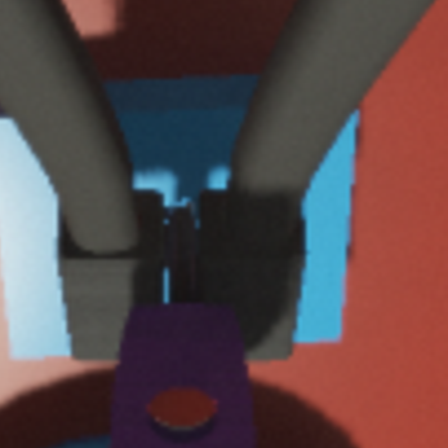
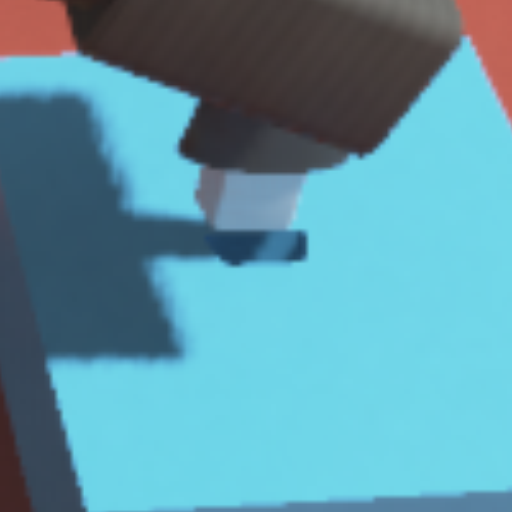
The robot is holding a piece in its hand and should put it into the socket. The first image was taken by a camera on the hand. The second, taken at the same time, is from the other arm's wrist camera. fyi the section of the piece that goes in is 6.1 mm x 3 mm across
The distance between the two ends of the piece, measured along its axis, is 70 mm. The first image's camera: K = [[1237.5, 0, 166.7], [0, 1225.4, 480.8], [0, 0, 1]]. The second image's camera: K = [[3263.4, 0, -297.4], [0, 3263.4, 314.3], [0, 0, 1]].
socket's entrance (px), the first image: [180, 222]
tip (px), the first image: [181, 223]
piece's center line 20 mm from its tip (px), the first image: [181, 309]
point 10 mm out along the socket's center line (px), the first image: [187, 256]
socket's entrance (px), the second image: [260, 247]
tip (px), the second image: [246, 214]
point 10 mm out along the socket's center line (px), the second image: [277, 112]
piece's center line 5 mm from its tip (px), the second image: [263, 151]
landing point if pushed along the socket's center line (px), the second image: [242, 249]
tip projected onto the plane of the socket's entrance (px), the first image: [179, 214]
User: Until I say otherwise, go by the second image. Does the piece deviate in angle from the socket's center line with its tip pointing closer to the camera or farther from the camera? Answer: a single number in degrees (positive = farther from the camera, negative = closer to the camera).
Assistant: 3.4
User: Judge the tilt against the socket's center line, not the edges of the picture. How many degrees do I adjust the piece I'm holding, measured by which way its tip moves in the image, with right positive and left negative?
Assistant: 6.1°
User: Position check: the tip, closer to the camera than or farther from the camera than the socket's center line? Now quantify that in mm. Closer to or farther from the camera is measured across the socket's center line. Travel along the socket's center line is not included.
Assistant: 0 mm
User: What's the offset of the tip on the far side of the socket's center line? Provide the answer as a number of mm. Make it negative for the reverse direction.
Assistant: 0
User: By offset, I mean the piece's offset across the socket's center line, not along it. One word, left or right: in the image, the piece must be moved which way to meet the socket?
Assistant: right
